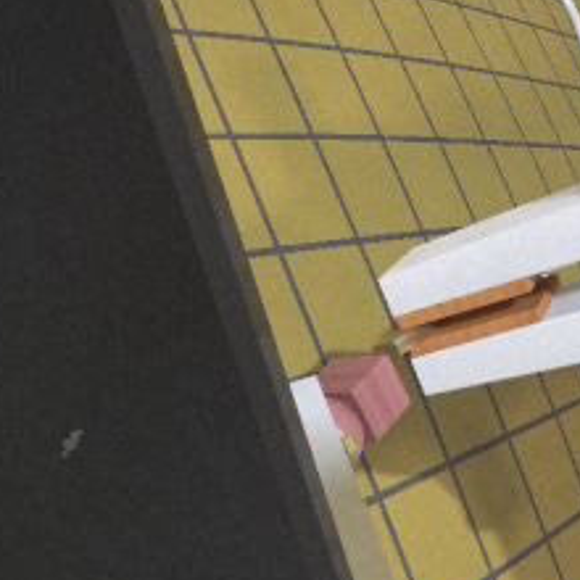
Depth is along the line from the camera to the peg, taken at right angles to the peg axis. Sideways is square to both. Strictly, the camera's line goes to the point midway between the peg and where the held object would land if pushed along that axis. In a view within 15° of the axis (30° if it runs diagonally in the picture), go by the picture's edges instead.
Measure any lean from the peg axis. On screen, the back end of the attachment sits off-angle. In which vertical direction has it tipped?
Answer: Down
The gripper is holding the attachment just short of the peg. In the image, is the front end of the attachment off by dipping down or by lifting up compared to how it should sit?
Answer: up
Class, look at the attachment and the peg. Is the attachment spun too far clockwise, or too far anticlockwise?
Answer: clockwise
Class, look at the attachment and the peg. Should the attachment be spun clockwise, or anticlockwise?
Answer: anticlockwise
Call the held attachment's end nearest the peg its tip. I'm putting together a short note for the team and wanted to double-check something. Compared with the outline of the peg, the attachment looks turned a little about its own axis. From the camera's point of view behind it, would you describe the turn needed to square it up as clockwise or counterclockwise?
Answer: Counterclockwise
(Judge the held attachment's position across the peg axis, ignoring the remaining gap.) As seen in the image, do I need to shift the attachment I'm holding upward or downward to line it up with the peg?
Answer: upward
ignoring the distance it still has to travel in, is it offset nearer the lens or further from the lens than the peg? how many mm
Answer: nearer the lens, 2.0 mm
